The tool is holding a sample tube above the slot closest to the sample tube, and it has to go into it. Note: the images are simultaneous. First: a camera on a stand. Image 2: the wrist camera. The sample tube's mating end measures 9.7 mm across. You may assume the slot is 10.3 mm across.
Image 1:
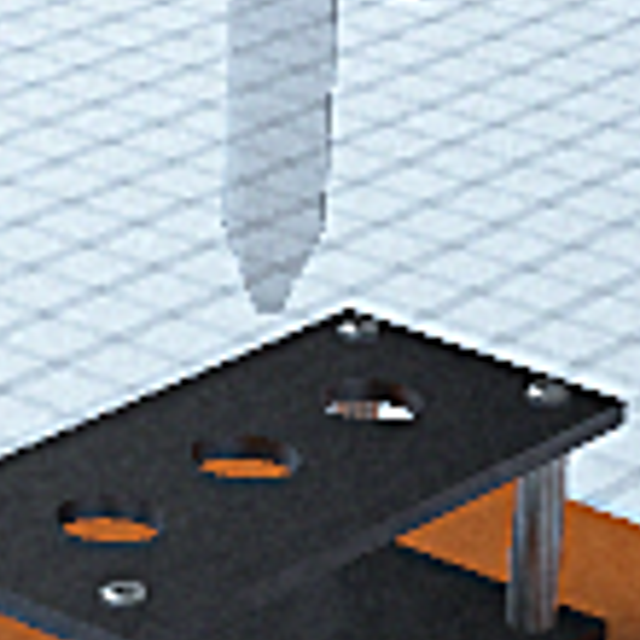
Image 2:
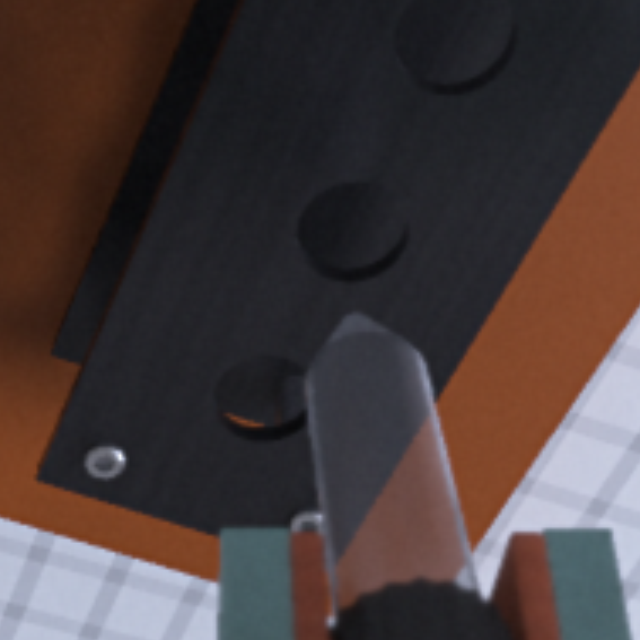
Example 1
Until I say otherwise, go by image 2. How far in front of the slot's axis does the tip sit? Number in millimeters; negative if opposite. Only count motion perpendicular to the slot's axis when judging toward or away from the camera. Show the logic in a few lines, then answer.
Image 2: tip at (355, 325), slot at (352, 233)
Image 1: tip at (267, 309), slot at (245, 456)
Let g be the gap along the axis, d the offset away from image 2's camera, and s the offset to the right in image 2
s ≈ -1.2 mm
In image 2 it looks 7.6 mm out along the axis: 0.49 g + 0.87 d + 0.01 s = 7.6
In image 1 it looks 13.6 mm out along the axis: 0.92 g + 0.4 d + 0.01 s = 13.6
Solving: g = 14.6 mm, d = 0.6 mm
Answer: -0.6
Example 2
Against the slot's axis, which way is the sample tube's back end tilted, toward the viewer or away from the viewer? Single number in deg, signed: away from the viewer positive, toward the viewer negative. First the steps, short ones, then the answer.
If it were straight, the sample tube would be seen about 32° from end-on
It's seen about 32° from end-on
Its back end leans 32 - 32 = 0°
Answer: 0
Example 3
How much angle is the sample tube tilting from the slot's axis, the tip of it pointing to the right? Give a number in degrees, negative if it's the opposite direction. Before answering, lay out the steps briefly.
Tip at (355, 325)
30 mm back along its center line: (397, 556)
If it were straight, that would be at (396, 558)
The difference has a component of 1.8 px to the right
At about 14.8 px/mm, that's 1.8 / 14.8 = 0.1 mm
Its back end leans asin(0.1 / 30) = 0° that way
Answer: 0
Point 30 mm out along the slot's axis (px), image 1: (263, 154)
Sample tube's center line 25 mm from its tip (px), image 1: (281, 55)
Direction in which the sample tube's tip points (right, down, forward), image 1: [-0.03, 0.96, 0.29]
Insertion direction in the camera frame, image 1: [-0.03, 0.96, 0.28]
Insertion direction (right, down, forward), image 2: [0.00, -0.60, 0.80]
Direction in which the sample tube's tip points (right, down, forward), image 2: [0.00, -0.60, 0.80]
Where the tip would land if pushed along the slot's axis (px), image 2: (340, 241)
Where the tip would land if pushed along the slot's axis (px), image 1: (258, 454)
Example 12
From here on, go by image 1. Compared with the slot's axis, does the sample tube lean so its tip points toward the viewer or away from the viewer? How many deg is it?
0°
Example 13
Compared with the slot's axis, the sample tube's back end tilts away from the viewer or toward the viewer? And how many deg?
0°
